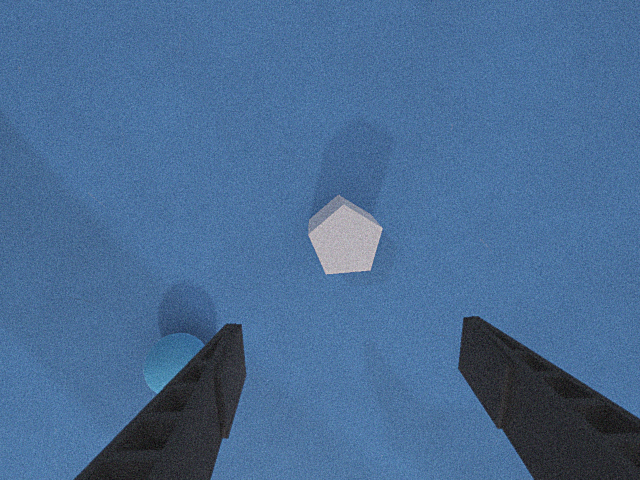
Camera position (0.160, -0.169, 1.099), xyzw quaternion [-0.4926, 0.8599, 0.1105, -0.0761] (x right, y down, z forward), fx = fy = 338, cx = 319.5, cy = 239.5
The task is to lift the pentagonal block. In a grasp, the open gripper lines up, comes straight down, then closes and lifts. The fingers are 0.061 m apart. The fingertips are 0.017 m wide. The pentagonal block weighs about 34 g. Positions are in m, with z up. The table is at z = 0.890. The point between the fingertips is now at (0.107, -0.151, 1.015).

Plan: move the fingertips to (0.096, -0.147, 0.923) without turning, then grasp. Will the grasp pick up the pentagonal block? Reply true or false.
true
